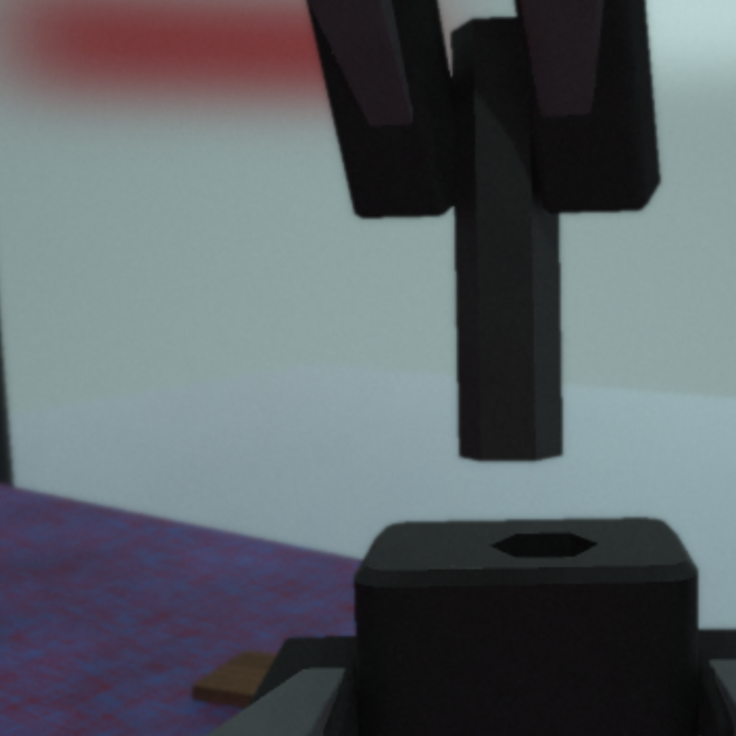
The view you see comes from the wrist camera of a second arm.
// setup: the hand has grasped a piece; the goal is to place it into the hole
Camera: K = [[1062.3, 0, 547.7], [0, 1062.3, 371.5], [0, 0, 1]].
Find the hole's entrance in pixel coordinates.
(544, 544)

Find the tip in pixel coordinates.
(510, 456)

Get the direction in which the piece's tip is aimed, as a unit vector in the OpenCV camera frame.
[0.02, 1.00, 0.03]

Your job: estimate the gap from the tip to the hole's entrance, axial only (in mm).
11

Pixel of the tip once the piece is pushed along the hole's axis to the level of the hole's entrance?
(512, 571)

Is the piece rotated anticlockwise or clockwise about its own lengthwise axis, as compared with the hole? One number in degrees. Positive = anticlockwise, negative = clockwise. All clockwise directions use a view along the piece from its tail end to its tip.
-2.2

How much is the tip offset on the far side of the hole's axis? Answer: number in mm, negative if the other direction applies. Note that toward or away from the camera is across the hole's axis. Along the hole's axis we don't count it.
-9

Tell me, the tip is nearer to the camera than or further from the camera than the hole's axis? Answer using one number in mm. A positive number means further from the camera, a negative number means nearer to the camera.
-9

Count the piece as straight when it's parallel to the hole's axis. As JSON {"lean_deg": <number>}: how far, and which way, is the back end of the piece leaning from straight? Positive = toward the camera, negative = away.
{"lean_deg": -3.5}

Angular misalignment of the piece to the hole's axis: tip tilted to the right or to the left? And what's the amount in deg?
0.1 degrees right
